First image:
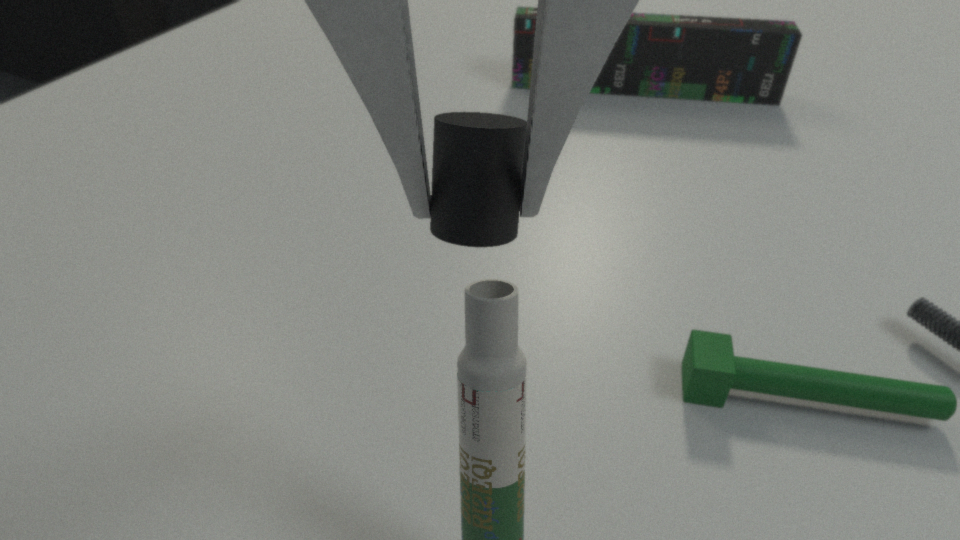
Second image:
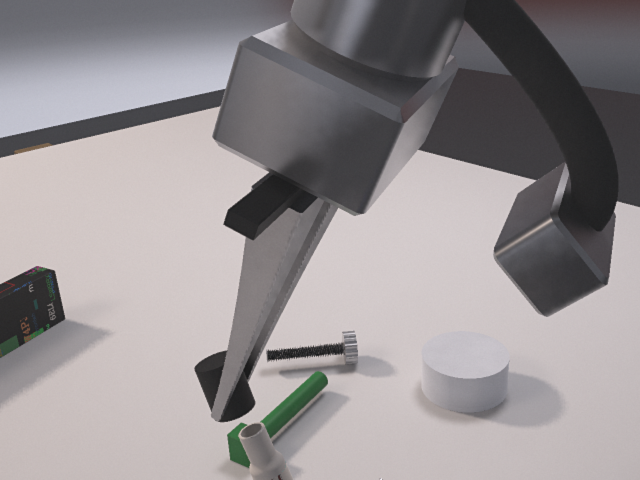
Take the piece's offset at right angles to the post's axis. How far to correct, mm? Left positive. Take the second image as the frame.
-2.8 mm
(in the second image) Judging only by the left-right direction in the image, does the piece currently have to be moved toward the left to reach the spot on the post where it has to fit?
No
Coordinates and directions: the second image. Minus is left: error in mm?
-2.8 mm
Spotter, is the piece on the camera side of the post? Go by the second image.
Yes
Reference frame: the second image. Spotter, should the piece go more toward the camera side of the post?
No
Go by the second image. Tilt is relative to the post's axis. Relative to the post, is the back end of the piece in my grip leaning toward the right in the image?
Yes
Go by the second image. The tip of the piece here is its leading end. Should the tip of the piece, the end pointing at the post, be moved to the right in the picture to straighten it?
Yes
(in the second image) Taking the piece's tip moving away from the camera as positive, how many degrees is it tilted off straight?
-3°
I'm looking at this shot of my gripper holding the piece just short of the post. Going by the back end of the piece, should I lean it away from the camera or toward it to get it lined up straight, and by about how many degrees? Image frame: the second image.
Toward the camera, 3°
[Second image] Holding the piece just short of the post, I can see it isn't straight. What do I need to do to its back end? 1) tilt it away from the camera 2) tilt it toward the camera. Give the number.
2
